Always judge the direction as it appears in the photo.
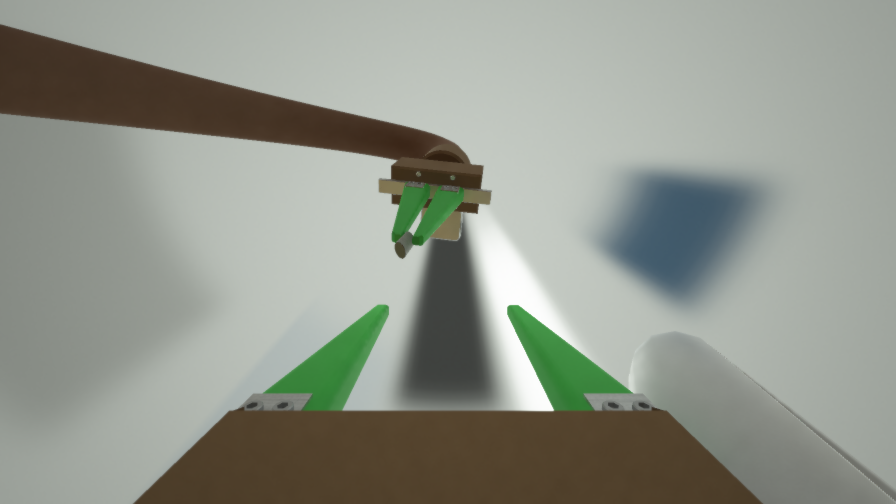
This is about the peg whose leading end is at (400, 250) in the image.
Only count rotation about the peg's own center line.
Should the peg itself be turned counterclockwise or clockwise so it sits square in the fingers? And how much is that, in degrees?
24° clockwise

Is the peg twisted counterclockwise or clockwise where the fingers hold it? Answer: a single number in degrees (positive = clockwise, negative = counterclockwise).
-24
